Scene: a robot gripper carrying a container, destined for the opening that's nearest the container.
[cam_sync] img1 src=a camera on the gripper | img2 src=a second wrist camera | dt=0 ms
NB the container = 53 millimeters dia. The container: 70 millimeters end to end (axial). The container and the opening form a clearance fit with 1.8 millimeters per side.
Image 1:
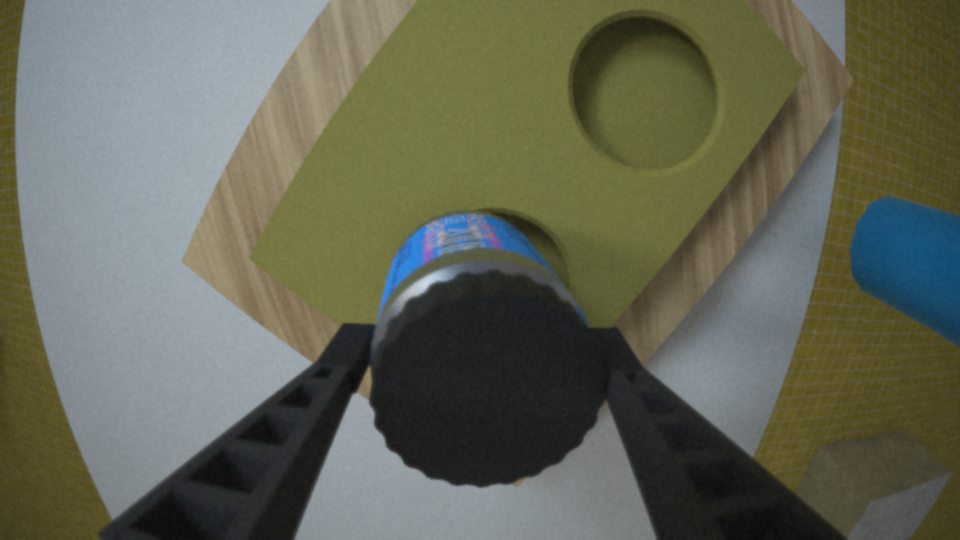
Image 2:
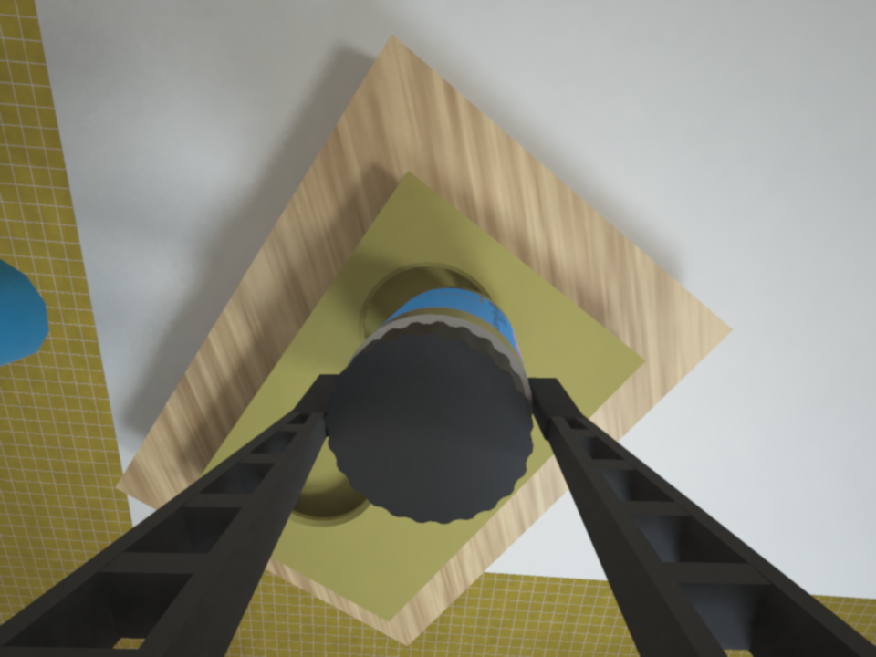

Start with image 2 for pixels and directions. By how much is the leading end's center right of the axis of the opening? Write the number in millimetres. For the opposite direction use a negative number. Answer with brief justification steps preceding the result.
Leading end at (451, 348), opening at (428, 333)
Gap along the axis ≈ 6.7 mm
Pushed straight in, it lands at (451, 343)
Its miss has a component of 22.5 px right
Scale that way ≈ 2.33 px/mm
Offset = 22.5 / 2.33 = 9.7 mm
Answer: 9.7
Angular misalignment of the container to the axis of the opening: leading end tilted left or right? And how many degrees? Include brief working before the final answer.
Leading end at (451, 348)
50 mm back along its center line: (436, 400)
If it were straight, that would be at (456, 407)
The difference has a component of 19.9 px left
At about 3.47 px/mm, that's 19.9 / 3.47 = 5.7 mm
Its tail end leans asin(5.7 / 50) = 7° that way, so its leading end points right
Answer: Right, 7°
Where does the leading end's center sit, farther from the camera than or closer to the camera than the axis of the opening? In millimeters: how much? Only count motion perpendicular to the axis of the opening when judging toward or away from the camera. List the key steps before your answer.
Image 2: leading end at (451, 348), opening at (428, 333)
Image 1: leading end at (465, 284), opening at (493, 291)
Let g be the gap along the axis, d the offset away from image 2's camera, and s the offset to the right in image 2
s ≈ 9.7 mm
In image 2 it looks 5.5 mm out along the axis: 0.3 g + 0.95 d - 0.09 s = 5.5
In image 1 it looks -2.8 mm out along the axis: 0.33 g - 0.94 d - 0.07 s = -2.8
Solving: g = 6.7 mm, d = 4.6 mm
Answer: Farther, 4.6 mm
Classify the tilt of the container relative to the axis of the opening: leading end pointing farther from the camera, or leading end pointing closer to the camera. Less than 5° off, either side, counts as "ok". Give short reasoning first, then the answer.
Leading end at (451, 348)
50 mm back along its center line: (436, 400)
If it were straight, that would be at (456, 407)
The difference has a component of 6.4 px closer to the camera
At about 3.13 px/mm, that's 6.4 / 3.13 = 2.0 mm
Its tail end leans asin(2.0 / 50) = 2° that way, so its leading end points farther from the camera
Answer: ok
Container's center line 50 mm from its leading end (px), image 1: (481, 357)
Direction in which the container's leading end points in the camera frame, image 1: [-0.11, -0.32, 0.94]
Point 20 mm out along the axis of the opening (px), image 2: (427, 349)
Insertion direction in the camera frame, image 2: [0.01, -0.29, 0.96]
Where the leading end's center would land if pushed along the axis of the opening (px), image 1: (466, 278)
